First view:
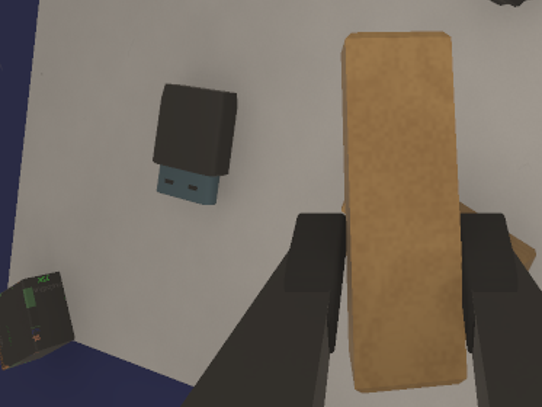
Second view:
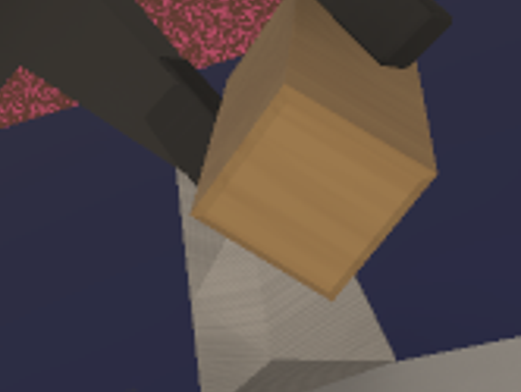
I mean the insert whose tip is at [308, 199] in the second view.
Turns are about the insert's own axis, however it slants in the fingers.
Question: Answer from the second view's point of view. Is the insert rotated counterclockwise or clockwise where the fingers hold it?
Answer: Counterclockwise
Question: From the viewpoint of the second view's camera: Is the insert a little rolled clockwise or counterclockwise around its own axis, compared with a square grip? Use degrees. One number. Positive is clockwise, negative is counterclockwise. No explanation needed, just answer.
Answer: -8
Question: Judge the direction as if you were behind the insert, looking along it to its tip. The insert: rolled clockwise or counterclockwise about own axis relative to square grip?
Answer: Clockwise
